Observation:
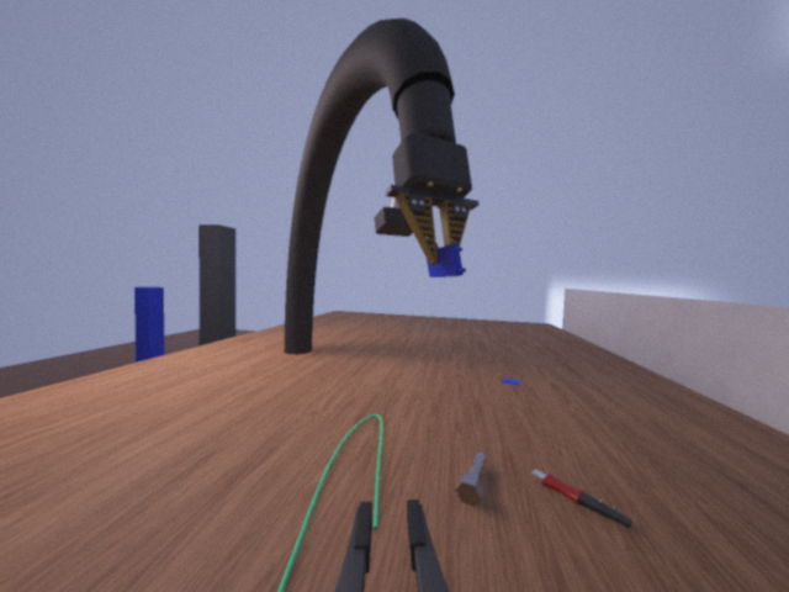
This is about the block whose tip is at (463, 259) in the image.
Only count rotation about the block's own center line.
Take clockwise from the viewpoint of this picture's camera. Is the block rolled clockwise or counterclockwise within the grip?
Counterclockwise

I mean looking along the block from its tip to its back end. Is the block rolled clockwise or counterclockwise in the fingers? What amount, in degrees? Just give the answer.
Counterclockwise, 14 degrees

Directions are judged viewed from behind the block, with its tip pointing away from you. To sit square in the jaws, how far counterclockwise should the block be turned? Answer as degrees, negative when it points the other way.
14
